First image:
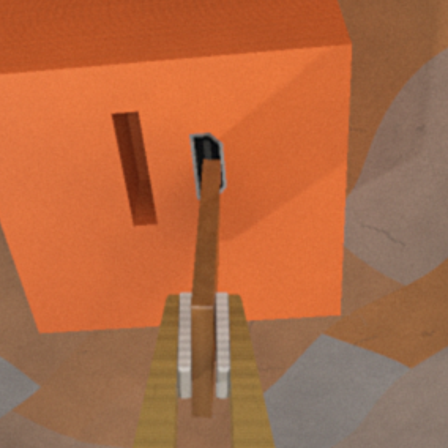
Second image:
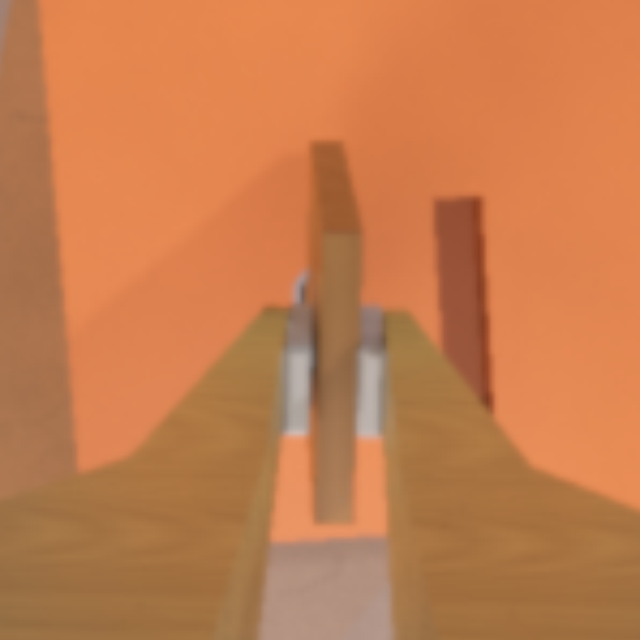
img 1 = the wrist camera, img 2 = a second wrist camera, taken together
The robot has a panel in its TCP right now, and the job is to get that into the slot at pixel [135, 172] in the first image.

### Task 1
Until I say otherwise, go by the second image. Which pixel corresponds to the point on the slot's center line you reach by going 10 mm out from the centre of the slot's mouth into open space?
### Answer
(470, 342)
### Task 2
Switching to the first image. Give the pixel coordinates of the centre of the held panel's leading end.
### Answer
(211, 213)
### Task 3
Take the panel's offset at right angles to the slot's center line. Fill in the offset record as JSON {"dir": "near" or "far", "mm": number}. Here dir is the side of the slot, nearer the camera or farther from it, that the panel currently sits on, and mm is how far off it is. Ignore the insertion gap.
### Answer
{"dir": "far", "mm": 6.0}
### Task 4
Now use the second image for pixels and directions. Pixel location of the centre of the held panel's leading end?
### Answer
(322, 258)
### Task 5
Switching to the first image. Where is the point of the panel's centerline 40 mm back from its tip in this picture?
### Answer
(202, 349)
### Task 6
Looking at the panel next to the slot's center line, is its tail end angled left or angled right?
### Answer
left
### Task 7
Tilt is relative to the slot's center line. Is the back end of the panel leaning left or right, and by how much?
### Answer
Left, 2°
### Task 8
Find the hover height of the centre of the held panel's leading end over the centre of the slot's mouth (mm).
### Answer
4.1 mm
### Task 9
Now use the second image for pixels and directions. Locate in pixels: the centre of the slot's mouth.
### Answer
(464, 320)
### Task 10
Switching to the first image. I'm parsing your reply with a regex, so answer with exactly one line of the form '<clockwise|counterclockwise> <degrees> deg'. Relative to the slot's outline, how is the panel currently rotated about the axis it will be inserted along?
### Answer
clockwise 5 deg
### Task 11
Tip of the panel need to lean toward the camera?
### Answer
Yes
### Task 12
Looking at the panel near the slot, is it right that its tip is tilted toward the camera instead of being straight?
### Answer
No
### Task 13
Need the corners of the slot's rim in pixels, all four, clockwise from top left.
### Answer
(111, 113), (138, 111), (157, 224), (133, 226)
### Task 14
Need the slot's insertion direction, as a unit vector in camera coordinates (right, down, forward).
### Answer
[0.01, -0.67, 0.75]
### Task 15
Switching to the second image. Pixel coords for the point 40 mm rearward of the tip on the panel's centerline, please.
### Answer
(336, 367)
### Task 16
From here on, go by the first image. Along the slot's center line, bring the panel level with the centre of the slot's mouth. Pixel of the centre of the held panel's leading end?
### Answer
(211, 201)
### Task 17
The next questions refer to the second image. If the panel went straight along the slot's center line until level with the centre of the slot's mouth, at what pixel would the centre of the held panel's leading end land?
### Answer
(323, 251)
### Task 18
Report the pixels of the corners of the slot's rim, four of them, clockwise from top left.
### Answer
(432, 198), (482, 195), (495, 440), (446, 444)
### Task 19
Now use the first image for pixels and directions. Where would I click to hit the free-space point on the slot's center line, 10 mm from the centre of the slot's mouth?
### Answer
(131, 200)
